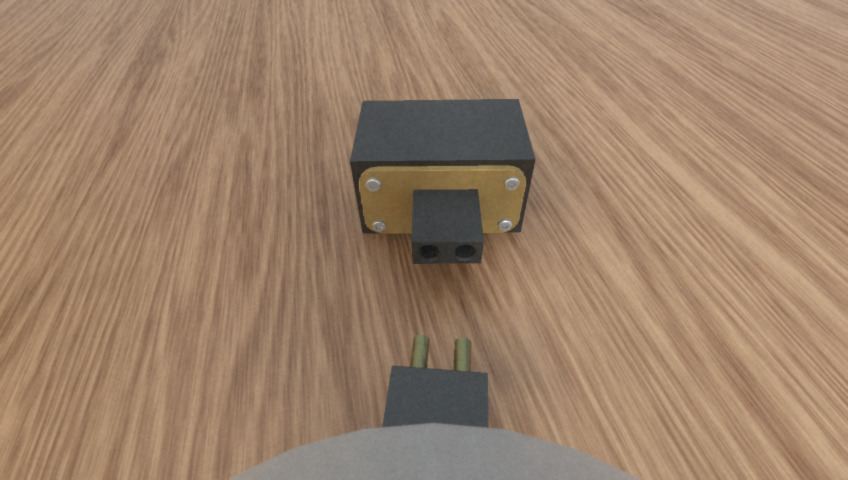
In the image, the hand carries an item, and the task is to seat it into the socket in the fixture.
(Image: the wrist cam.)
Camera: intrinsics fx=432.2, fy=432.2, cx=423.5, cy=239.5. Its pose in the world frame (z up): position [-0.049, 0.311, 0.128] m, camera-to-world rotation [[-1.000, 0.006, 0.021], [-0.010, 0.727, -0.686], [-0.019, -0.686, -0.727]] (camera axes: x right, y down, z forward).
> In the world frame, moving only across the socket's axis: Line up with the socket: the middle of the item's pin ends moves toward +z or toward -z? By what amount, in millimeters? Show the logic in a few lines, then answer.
Move to the right ≈ 2.3 mm, along [-1.00, 0.00, 0.03]
Move away from the viewer ≈ -3.1 mm, along [-0.03, 0.00, -1.00]
z: 2.3 × 0.03 + -3.1 × -1.0 = 3.2 mm
Final answer: +z, 3.2 mm
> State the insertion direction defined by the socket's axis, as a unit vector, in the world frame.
[0.00, -1.00, 0.00]
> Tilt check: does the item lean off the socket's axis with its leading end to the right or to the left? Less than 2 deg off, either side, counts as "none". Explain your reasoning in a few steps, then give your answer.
Leading end at [442, 340]
20 mm back along its center line: [437, 409]
If it were straight, that would be at [443, 409]
The difference has a component of 6.5 px to the left
At about 3.88 px/mm, that's 6.5 / 3.88 = 1.7 mm
Its tail end leans asin(1.7 / 20) = 5° that way, so its leading end points to the right
Final answer: right
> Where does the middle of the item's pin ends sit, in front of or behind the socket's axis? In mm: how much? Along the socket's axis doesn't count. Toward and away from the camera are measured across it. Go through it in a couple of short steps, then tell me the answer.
Leading end at [442, 340], socket at [447, 253]
Gap along the axis ≈ 31.0 mm
Pushed straight in, it lands at [440, 259]
Its miss has a component of 6.0 px away from the viewer
Scale that way ≈ 1.96 px/mm
Offset = 6.0 / 1.96 = 3.1 mm
Final answer: behind, 3.1 mm
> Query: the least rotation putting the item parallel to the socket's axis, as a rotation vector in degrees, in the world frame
[0, 0, 5]
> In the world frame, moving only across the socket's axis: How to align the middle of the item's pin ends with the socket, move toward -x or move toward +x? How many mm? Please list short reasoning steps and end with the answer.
Move to the right ≈ 2.3 mm, along [-1.00, 0.00, 0.03]
Move away from the viewer ≈ -3.1 mm, along [-0.03, 0.00, -1.00]
x: 2.3 × -1.0 + -3.1 × -0.03 = -2.2 mm
Final answer: -x, 2.2 mm
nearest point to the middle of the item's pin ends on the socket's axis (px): [450, 334]
